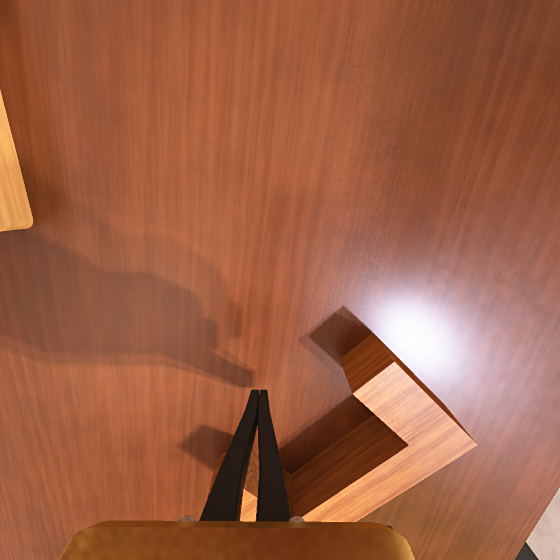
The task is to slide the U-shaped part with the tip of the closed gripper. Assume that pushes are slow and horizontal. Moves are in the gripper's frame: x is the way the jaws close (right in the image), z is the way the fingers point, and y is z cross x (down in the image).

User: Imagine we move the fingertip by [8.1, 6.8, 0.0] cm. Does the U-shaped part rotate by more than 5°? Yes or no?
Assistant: No
